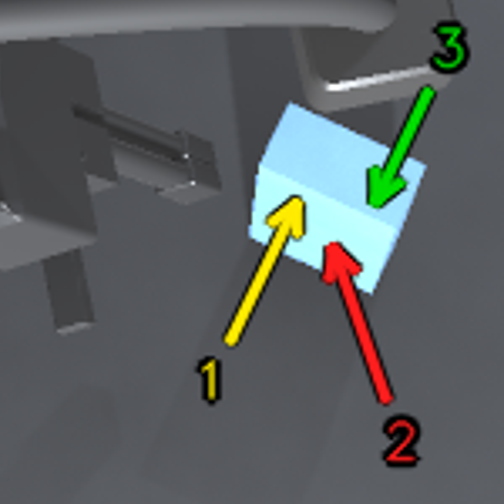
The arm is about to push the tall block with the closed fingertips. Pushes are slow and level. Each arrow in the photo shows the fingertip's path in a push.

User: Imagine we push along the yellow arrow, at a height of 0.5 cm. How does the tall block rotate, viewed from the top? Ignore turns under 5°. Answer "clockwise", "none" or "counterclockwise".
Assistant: clockwise
